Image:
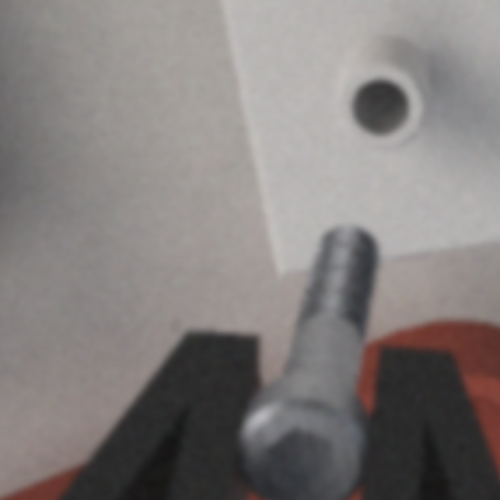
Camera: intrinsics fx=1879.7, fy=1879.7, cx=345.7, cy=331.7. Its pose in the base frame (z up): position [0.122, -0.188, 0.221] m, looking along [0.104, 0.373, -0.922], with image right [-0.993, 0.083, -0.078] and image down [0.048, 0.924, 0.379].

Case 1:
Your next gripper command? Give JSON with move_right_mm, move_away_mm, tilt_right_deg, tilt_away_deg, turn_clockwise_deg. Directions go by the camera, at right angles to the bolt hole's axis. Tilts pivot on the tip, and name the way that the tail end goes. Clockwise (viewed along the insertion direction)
{"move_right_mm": -0.1, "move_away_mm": -0.1, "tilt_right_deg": 0, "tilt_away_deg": 0, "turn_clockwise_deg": 0}

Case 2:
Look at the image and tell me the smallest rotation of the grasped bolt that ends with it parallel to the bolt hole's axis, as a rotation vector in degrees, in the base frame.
[0, 0, 0]

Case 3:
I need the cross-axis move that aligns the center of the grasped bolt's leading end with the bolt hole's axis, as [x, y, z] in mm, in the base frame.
[0.1, -0.1, 0.0]
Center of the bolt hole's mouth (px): (380, 107)
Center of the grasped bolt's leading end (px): (348, 254)
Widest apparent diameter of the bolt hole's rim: 59 px
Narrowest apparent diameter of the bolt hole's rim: 56 px
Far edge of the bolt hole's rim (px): (374, 135)
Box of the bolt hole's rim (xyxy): [351, 78, 409, 135]
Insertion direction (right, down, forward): [0.08, -0.38, 0.92]
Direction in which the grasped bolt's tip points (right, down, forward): [0.08, -0.38, 0.92]
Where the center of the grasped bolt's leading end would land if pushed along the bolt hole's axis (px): (381, 109)
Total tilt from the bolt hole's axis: 0 degrees
